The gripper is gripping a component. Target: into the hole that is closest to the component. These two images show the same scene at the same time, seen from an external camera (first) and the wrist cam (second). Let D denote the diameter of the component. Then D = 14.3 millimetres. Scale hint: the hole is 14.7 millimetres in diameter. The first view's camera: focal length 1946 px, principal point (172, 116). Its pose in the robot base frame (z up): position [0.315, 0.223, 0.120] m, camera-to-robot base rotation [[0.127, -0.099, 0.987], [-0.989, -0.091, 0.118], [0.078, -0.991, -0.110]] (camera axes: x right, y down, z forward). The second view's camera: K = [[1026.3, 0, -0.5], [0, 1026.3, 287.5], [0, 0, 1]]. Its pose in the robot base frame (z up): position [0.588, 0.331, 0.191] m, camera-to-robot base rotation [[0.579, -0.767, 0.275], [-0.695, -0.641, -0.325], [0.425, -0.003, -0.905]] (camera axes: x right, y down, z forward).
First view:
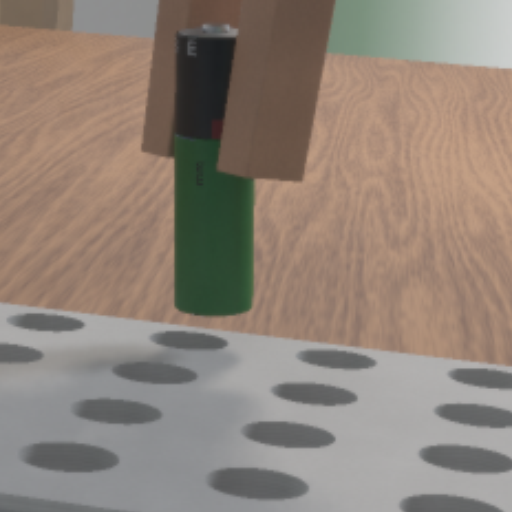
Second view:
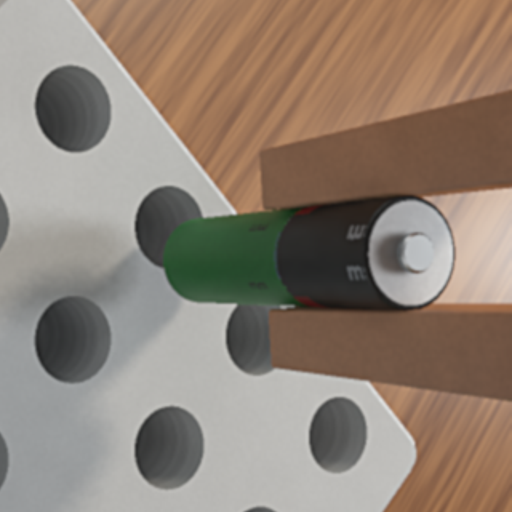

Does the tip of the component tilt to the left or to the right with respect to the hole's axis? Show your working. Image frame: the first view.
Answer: Tip at (213, 307)
50 mm back along its center line: (215, 31)
If it were straight, that would be at (235, 31)
The difference has a component of 20.1 px to the left
At about 5.66 px/mm, that's 20.1 / 5.66 = 3.6 mm
Its tail end leans asin(3.6 / 50) = 4° that way, so its tip points to the right
Final answer: Right
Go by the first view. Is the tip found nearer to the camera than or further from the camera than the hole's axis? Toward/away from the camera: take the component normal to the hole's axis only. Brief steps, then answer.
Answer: The first view: tip at (213, 307), hole at (188, 340)
The second view: tip at (199, 260), hole at (170, 227)
Let g be the gap along the axis, d the offset away from the first view's camera, and s the offset to the right in the first view
s ≈ 4.0 mm
In the first view it looks 6.3 mm out along the axis: 0.98 g + 0.22 d = 6.3
In the second view it looks 6.0 mm across the axis (down is positive): -0.76 d + 0.65 s = 6.0
Solving: g = 7.4 mm, d = -4.5 mm
Final answer: Nearer
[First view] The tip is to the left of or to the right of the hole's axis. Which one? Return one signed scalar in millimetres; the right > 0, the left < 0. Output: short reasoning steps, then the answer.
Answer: Tip at (213, 307), hole at (188, 340)
Gap along the axis ≈ 7.5 mm
Pushed straight in, it lands at (210, 347)
Its miss has a component of 22.1 px to the right
Scale that way ≈ 5.5 px/mm
Offset = 22.1 / 5.5 = 4.0 mm
Final answer: 4.0
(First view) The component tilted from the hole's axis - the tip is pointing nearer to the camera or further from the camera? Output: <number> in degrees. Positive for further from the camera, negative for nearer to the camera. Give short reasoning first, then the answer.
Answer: If it were straight, the component would be seen about 78° from end-on
It's seen about 75° from end-on
Its tail end leans 78 - 75 = 3° nearer to the camera, so its tip points further from the camera
Final answer: 3
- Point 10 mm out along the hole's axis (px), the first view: (192, 286)
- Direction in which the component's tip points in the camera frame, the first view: [0.00, 0.99, 0.17]
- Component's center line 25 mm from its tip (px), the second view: (288, 257)
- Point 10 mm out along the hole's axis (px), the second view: (204, 224)
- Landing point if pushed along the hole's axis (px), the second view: (173, 261)
